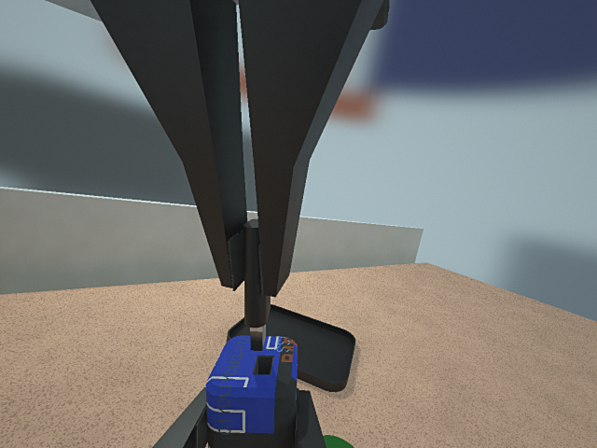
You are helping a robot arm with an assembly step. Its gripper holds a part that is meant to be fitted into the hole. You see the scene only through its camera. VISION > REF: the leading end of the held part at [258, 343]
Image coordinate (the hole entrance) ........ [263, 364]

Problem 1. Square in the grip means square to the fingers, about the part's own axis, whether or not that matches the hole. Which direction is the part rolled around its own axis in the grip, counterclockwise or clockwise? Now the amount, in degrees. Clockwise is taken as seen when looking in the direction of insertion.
Counterclockwise, 16 degrees

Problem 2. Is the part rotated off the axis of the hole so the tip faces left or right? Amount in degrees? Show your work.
Tip at [258, 343]
30 mm back along its center line: [258, 265]
If it were straight, that would be at [258, 263]
The difference has a component of 0.3 px right
At about 2.96 px/mm, that's 0.3 / 2.96 = 0.1 mm
Its tail end leans asin(0.1 / 30) = 0° that way
So: 0 degrees

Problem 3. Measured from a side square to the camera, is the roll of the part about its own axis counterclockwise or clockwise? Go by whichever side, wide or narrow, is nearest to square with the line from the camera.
Clockwise

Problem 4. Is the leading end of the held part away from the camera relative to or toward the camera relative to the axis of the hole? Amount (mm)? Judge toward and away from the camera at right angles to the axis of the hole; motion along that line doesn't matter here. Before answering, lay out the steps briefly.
Tip at [258, 343], hole at [263, 364]
Gap along the axis ≈ 4.8 mm
Pushed straight in, it lands at [258, 355]
Its miss has a component of 9.0 px away from the camera
Scale that way ≈ 1.9 px/mm
Offset = 9.0 / 1.9 = 4.7 mm
So: Away, 4.7 mm

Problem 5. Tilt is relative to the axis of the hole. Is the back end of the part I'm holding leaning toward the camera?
Yes.

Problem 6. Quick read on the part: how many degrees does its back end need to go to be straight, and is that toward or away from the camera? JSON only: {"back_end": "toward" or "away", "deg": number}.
{"back_end": "away", "deg": 3}
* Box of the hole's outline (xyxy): [253, 355, 272, 373]
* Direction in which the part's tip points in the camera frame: [-0.03, 0.98, 0.19]
